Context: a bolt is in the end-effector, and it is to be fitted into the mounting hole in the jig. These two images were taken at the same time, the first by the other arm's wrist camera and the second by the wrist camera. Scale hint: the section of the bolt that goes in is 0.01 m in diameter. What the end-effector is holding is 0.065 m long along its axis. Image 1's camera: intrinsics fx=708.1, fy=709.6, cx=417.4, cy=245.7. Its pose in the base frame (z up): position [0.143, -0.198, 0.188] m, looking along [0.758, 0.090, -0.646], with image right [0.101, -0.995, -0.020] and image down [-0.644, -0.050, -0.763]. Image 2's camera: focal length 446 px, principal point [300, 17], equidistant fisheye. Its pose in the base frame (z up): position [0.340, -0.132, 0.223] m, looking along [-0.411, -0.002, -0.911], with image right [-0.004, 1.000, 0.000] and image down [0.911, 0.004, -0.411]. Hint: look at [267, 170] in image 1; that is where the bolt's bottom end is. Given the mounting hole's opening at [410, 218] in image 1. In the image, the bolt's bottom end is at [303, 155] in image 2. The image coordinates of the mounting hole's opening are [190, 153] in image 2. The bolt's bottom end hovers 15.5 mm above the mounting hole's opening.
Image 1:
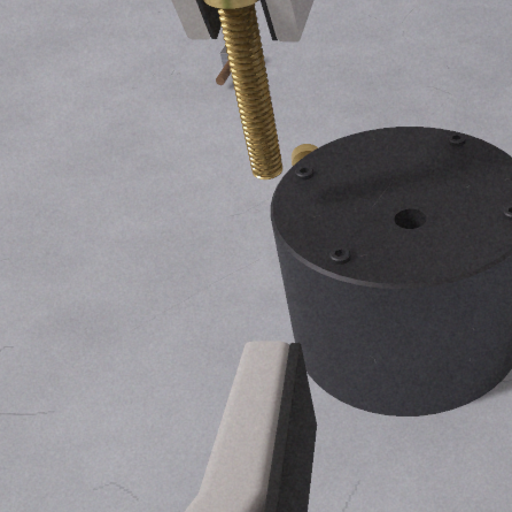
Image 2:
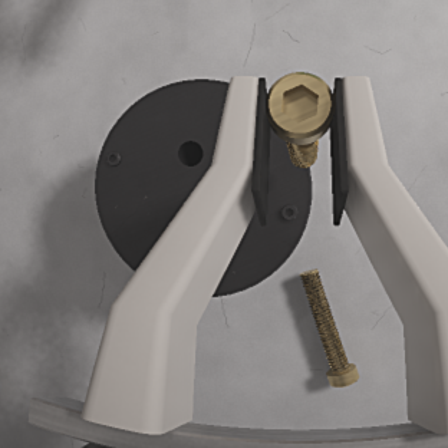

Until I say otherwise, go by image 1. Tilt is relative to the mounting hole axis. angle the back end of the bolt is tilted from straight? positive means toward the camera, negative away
+4°

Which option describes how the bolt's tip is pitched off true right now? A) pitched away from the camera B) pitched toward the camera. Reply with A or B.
A

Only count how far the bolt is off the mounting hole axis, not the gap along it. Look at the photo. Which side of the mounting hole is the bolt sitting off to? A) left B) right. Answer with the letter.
A

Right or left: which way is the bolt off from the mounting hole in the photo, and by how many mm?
Left, 43.1 mm
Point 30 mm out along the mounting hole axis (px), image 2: [169, 142]

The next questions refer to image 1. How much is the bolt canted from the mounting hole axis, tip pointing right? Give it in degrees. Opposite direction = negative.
0
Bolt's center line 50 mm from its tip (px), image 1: [239, 20]
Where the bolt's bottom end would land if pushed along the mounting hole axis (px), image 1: [275, 210]
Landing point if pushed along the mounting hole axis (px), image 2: [303, 159]
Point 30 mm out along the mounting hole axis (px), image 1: [407, 138]

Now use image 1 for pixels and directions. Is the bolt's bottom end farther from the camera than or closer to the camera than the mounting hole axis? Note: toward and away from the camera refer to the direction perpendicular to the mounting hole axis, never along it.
Farther

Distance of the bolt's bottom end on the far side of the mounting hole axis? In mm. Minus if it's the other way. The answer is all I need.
12.1
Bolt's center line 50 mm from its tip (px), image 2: [301, 120]
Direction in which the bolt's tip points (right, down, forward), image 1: [0.01, 0.72, 0.69]
